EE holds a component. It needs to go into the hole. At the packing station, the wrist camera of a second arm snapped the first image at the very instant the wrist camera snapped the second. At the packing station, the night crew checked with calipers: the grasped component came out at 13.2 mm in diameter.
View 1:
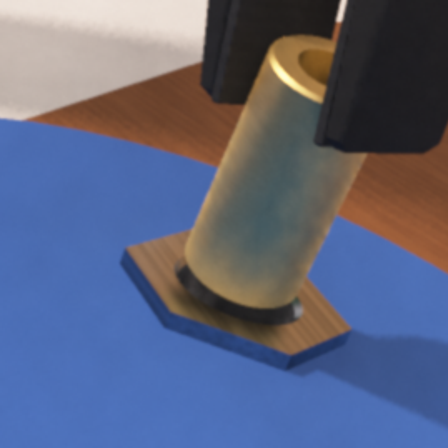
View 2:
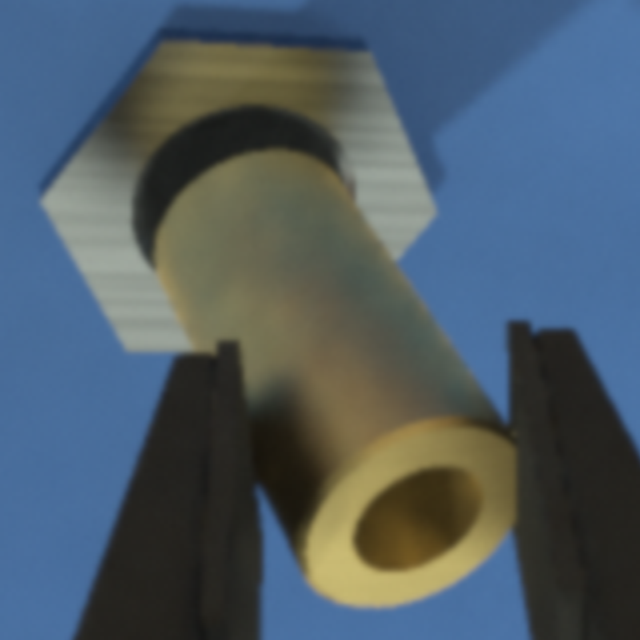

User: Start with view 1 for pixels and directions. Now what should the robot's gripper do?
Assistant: Tilt the component's back end 2 degrees left and 11 degrees farther from the camera, pivoting on its tip. Shift the component 1 mm farther from the camera. Then slide it straight in.
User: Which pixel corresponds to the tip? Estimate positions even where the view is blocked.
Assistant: (242, 267)
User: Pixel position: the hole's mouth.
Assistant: (238, 288)
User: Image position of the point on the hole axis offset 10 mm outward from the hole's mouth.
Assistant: (270, 208)
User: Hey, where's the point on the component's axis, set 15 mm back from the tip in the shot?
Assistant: (293, 156)
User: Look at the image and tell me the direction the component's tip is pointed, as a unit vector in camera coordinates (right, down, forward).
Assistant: [-0.28, 0.75, 0.60]
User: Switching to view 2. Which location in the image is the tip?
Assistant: (254, 238)
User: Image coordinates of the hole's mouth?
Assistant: (245, 207)
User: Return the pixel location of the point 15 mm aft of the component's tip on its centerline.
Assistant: (341, 388)
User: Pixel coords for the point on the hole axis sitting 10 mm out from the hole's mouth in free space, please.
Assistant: (273, 289)
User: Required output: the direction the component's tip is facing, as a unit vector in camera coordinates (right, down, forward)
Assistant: [-0.36, -0.53, 0.77]
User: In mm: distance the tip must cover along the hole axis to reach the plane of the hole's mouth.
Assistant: 3 mm
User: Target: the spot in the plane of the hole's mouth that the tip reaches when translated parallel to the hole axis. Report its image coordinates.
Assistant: (247, 216)
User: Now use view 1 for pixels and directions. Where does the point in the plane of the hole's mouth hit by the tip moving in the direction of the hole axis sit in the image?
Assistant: (233, 288)
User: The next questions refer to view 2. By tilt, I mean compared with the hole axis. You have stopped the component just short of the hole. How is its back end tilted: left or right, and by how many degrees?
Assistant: Right, 8°
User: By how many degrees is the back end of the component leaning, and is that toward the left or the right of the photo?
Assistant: 8°, toward the right.
